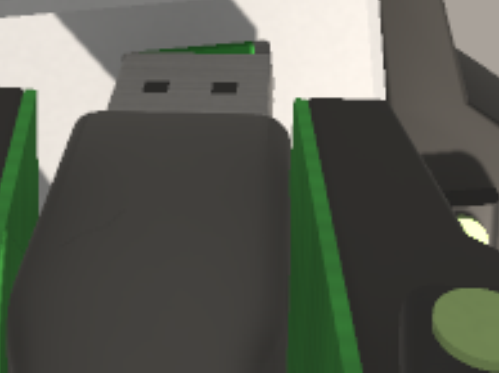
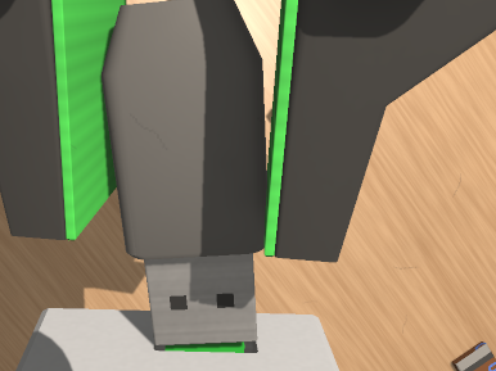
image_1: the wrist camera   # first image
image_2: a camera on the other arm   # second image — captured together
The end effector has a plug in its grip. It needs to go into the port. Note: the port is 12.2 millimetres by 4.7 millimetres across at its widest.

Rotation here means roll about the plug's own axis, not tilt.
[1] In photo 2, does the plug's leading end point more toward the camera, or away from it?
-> away
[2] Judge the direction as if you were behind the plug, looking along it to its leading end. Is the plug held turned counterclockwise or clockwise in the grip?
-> counterclockwise
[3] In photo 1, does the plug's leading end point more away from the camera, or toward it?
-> away
